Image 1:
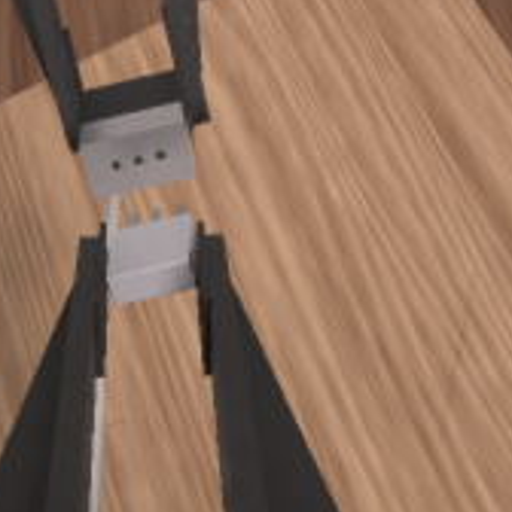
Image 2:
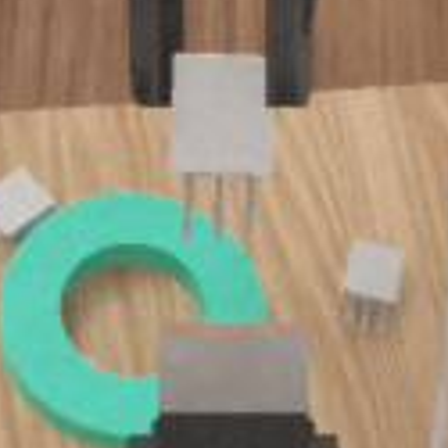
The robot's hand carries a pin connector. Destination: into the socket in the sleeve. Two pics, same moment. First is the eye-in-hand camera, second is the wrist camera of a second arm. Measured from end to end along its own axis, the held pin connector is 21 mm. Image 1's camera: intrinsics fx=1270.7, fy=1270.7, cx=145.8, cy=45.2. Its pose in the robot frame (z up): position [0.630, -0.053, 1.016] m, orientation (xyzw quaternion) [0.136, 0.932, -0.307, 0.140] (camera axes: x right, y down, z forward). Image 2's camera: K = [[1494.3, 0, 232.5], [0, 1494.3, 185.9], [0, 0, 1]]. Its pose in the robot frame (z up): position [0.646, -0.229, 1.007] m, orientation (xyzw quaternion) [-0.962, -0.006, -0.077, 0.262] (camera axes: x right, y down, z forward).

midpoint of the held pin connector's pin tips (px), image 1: (156, 211)
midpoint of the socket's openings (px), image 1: (138, 161)
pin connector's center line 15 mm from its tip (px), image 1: (153, 261)
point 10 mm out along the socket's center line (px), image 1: (137, 189)
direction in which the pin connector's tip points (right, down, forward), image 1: [0.04, -0.33, 0.94]
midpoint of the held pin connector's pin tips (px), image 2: (217, 238)
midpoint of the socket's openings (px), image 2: (232, 329)
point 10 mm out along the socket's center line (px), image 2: (232, 240)
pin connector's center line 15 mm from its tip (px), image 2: (223, 107)
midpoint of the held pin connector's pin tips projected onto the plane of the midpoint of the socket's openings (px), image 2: (217, 323)
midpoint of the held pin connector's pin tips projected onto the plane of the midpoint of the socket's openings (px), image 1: (155, 182)
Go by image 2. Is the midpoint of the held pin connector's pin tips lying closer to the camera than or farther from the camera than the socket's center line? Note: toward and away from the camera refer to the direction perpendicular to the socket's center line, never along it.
farther
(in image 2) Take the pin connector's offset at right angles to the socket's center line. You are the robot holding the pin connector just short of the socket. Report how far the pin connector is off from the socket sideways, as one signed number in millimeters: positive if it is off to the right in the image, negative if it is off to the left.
-1.8 mm
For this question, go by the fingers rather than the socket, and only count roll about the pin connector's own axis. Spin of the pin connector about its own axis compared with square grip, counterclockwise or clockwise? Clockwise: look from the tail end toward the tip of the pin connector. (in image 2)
counterclockwise
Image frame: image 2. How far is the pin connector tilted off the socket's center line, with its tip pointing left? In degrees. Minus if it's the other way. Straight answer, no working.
2
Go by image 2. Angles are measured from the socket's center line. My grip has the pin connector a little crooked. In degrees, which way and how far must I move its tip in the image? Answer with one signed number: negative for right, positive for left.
-2°
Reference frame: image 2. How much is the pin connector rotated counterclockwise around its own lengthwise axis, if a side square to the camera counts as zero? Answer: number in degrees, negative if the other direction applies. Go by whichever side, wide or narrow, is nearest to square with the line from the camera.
1
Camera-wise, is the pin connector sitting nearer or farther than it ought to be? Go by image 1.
farther
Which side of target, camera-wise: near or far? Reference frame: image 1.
Far.
